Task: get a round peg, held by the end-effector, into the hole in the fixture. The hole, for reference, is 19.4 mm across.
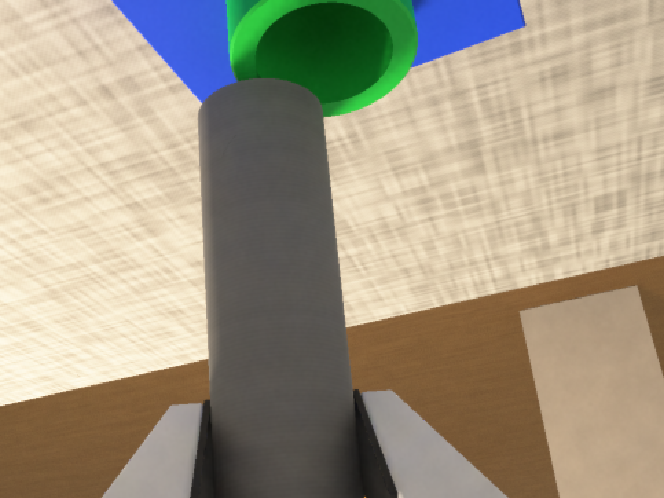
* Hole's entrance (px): (324, 57)
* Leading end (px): (260, 118)
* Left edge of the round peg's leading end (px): (198, 123)
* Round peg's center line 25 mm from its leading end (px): (272, 268)
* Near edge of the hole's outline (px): (322, 2)
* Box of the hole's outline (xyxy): [255, 2, 392, 103]
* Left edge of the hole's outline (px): (255, 63)
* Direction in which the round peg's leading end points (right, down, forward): [-0.09, -0.94, 0.33]
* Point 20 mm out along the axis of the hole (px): (338, 174)
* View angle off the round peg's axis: 55°
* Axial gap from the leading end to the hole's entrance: 1.0 mm
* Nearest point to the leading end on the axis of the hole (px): (324, 62)
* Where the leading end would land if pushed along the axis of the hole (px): (260, 113)
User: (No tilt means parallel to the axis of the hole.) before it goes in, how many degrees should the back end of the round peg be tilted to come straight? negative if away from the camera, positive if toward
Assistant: +5°
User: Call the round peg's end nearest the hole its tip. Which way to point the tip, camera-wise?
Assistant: Away from the camera.
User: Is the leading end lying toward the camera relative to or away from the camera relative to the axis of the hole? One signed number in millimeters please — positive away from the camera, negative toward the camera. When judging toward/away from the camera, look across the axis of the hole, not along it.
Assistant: +10.4
